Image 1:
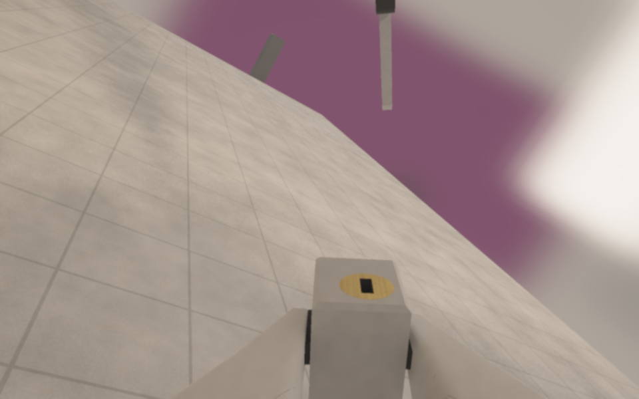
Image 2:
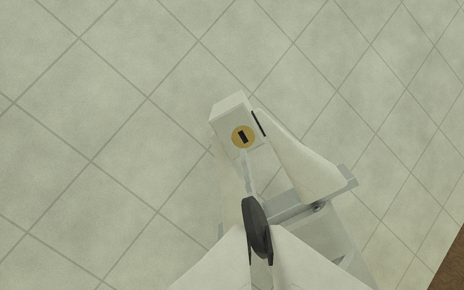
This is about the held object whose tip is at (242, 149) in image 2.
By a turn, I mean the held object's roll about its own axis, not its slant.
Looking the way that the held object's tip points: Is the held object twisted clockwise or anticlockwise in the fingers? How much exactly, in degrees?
anticlockwise, 24 degrees
